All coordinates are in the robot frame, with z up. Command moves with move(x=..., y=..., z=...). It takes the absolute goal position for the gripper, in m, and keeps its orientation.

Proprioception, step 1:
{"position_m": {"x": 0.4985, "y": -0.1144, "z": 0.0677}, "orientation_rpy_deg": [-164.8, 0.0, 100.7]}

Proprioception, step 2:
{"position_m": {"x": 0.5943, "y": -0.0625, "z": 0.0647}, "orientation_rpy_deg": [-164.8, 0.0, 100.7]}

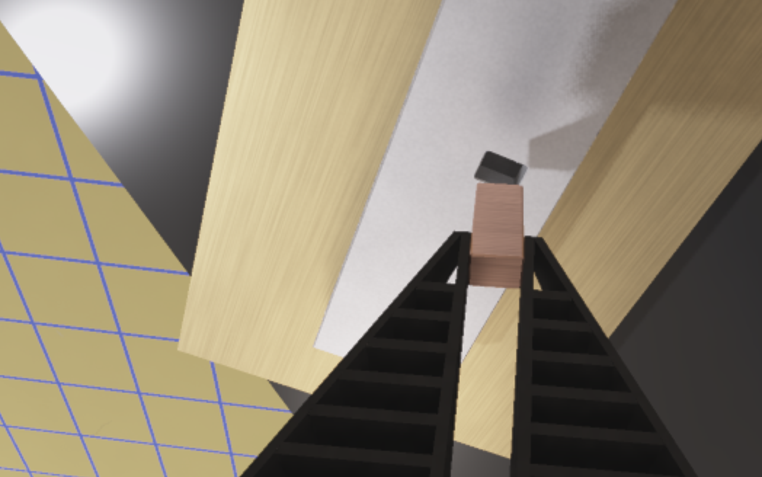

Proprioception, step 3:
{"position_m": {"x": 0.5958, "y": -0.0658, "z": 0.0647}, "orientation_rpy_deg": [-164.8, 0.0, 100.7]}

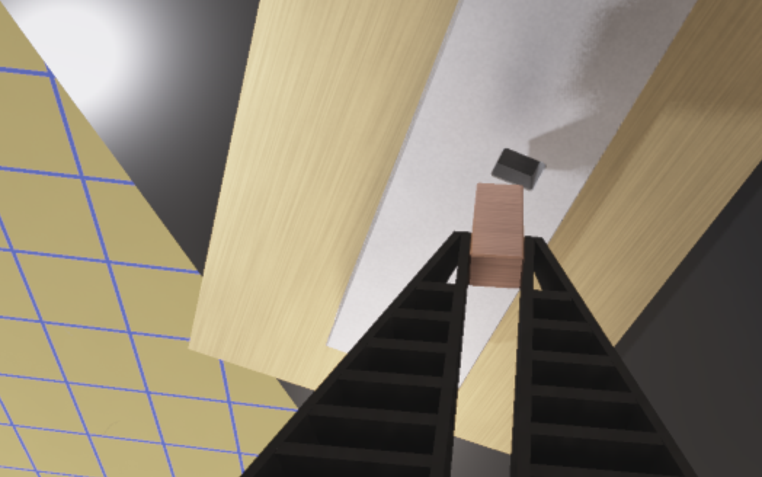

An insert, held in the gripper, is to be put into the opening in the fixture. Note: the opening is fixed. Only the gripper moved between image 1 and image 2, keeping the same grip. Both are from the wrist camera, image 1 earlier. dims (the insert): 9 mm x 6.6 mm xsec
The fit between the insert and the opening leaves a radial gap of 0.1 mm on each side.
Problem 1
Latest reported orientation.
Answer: [-164.8, 0.0, 100.7]

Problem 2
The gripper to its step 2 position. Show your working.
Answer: Now at {"x": 0.5958, "y": -0.0658, "z": 0.0647}
Move by {"x": -0.0015, "y": 0.0033, "z": 0.0000}
x: 0.5958 - 0.0015 = 0.5943
y: -0.0658 + 0.0033 = -0.0625
z: 0.0647 + 0.0000 = 0.0647
So: move(x=0.5943, y=-0.0625, z=0.0647)

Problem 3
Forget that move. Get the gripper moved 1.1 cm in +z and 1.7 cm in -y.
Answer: move(x=0.5958, y=-0.0828, z=0.0757)
